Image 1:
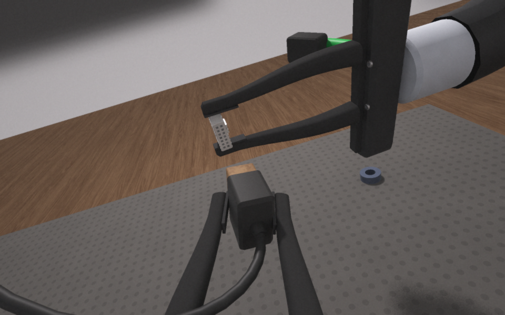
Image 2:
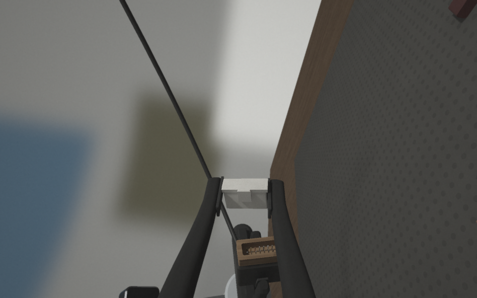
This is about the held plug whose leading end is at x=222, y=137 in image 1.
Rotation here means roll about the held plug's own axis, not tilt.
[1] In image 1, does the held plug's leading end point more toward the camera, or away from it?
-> Toward

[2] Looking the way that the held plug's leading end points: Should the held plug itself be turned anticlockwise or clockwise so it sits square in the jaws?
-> Anticlockwise

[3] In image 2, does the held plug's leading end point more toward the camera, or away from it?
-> Away

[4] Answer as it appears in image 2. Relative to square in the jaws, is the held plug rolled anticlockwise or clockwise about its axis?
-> Clockwise
